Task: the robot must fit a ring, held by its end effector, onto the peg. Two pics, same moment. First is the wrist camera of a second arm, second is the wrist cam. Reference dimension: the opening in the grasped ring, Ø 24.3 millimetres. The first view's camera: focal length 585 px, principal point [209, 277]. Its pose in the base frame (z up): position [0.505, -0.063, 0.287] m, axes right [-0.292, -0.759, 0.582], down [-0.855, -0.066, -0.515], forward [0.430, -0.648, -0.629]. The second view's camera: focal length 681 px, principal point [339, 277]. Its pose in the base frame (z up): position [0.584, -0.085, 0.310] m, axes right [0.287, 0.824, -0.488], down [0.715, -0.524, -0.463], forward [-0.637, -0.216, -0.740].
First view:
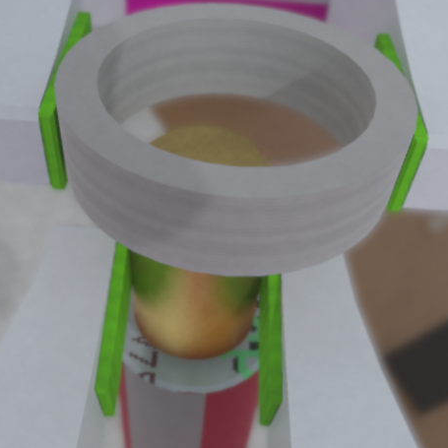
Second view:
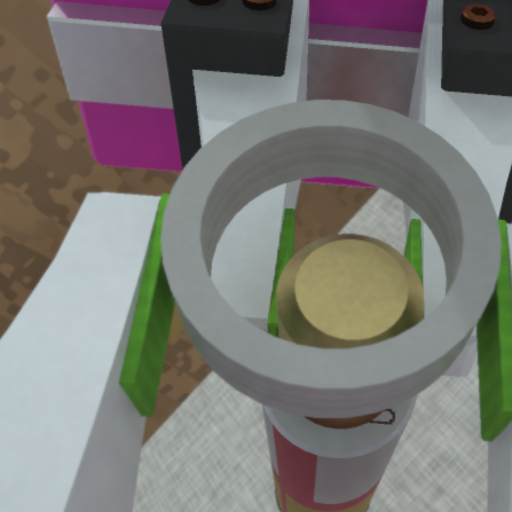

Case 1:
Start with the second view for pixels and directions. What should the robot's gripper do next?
It's lined up and straight, so slide it straight on.
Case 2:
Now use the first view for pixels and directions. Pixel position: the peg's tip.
[204, 159]
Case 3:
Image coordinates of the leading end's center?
[229, 160]
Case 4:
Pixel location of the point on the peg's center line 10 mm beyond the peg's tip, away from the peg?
[210, 66]
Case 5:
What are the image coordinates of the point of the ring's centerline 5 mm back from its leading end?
[233, 115]
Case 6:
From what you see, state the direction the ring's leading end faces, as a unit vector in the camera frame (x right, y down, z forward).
[-0.06, 0.67, 0.74]
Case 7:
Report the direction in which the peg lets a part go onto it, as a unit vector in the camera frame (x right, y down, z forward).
[-0.06, 0.66, 0.75]
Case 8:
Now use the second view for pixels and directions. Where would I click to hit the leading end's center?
[329, 271]
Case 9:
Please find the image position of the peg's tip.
[351, 287]
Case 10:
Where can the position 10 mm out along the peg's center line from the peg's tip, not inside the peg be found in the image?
[358, 236]
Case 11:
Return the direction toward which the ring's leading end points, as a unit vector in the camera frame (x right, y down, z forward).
[-0.05, 0.48, 0.88]
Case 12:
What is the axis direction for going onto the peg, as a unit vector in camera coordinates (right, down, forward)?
[-0.05, 0.48, 0.88]
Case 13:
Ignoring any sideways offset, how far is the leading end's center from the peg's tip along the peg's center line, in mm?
1.0 mm
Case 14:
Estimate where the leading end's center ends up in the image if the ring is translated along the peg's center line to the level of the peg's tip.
[329, 276]
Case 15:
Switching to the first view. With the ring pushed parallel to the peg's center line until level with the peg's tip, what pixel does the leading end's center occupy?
[228, 167]
